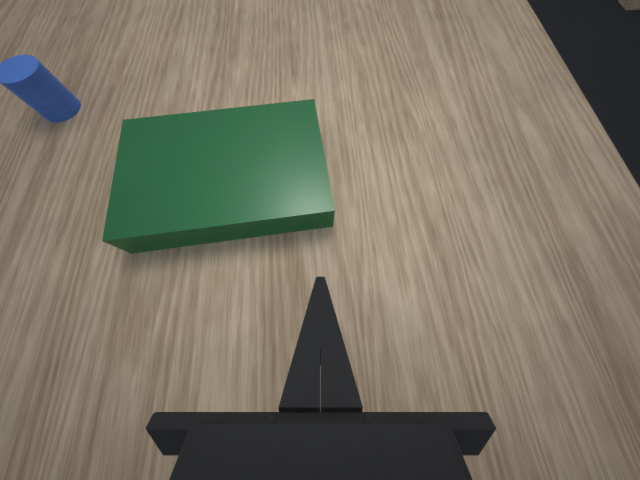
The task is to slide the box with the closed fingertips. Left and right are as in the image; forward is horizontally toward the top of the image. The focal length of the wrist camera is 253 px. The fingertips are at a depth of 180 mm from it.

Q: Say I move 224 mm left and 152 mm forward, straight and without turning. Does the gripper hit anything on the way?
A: Yes

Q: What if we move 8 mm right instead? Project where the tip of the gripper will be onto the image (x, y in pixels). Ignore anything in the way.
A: [331, 279]

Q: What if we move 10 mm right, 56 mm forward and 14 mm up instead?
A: [334, 200]

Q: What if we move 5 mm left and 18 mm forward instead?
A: [314, 255]

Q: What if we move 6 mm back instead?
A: [320, 289]

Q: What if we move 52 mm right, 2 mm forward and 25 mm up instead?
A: [403, 268]

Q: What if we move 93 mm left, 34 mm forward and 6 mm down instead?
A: [200, 238]
